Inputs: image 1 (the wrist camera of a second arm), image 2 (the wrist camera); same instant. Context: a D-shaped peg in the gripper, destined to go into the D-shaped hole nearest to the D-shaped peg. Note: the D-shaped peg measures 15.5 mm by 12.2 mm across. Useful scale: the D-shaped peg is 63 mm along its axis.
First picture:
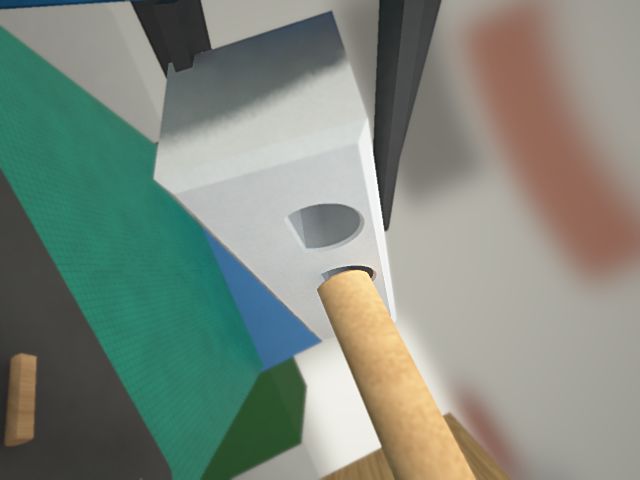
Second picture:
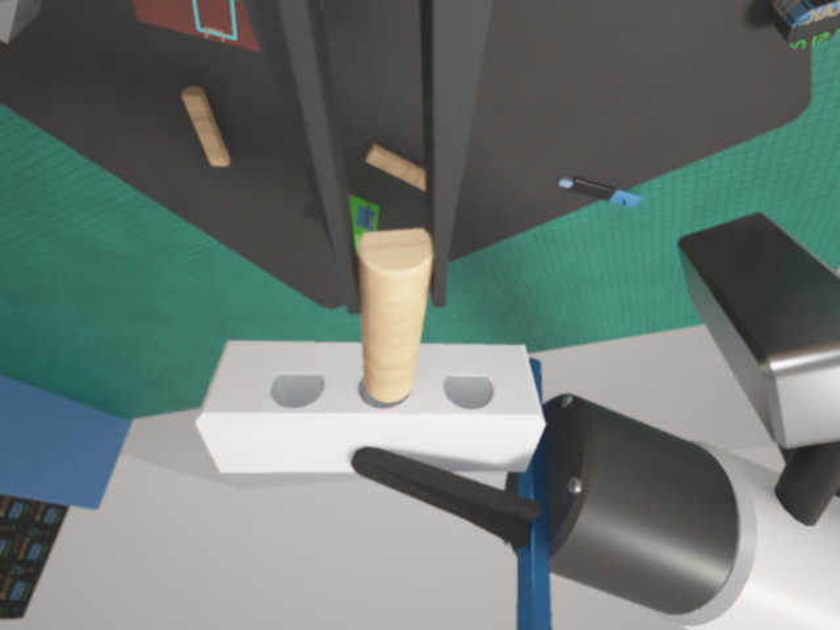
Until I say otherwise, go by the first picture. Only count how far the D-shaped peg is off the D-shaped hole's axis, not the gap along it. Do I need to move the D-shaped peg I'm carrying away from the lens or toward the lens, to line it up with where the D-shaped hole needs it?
I need to move it away from the lens.

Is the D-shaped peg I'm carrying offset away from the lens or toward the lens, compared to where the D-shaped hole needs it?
It's offset toward the lens.

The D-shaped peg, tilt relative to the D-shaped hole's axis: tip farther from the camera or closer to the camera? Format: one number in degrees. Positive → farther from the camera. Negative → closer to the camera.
3

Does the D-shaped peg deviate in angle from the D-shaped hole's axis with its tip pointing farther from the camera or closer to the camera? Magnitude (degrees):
Farther, 3 deg

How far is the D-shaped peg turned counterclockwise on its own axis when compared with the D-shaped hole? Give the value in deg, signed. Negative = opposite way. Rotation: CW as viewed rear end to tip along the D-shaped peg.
10

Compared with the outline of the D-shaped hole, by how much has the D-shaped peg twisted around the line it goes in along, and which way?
Anticlockwise, 10°.

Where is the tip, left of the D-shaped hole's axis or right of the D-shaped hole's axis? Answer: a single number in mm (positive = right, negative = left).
-1.2

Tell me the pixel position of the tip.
[340, 286]

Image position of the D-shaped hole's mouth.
[343, 281]

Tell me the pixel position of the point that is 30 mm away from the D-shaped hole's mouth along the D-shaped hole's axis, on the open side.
[369, 408]

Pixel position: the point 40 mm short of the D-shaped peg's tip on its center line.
[420, 462]

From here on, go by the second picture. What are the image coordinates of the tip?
[388, 379]

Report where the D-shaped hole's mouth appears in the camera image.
[384, 385]

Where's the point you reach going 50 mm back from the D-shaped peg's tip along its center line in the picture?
[394, 282]

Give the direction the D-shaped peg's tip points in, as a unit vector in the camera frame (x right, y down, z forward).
[-0.09, 0.57, 0.82]

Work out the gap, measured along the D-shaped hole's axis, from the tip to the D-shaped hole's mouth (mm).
1.7 mm

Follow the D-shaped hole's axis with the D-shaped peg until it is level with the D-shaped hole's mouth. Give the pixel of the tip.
[388, 383]

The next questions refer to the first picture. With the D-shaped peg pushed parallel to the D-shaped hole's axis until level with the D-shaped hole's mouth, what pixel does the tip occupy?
[339, 280]

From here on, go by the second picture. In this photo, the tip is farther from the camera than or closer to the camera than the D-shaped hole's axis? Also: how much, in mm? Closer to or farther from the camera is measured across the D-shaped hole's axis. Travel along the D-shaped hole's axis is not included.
Farther, 1.0 mm

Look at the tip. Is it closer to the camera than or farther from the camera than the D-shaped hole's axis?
Farther
